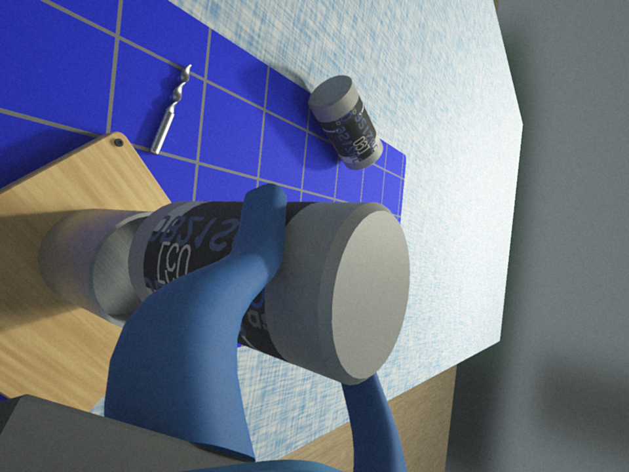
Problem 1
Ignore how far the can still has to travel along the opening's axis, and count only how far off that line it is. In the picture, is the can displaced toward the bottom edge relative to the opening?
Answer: No

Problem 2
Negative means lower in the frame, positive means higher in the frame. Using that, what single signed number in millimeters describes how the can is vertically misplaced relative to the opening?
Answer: +8 mm

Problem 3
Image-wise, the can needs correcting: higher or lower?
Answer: Lower

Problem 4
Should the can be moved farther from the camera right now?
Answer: No

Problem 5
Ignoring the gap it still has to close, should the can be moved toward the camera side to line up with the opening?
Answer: Yes

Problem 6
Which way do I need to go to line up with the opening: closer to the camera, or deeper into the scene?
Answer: Closer to the camera.
